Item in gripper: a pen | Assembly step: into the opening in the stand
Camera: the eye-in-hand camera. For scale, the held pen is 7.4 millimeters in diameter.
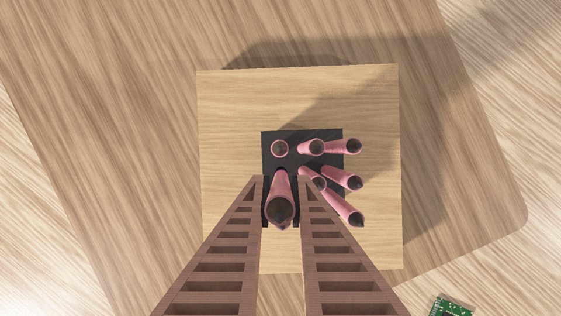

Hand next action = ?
It's lined up and straight, so guide it straight in.

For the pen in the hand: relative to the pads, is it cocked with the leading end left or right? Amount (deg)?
0°
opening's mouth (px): (281, 172)
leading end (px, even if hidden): (281, 175)
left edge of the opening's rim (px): (275, 172)
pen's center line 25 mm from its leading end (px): (281, 179)
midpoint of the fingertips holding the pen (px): (280, 183)
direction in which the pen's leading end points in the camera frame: [0.01, -0.02, 1.00]
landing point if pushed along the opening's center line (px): (281, 172)
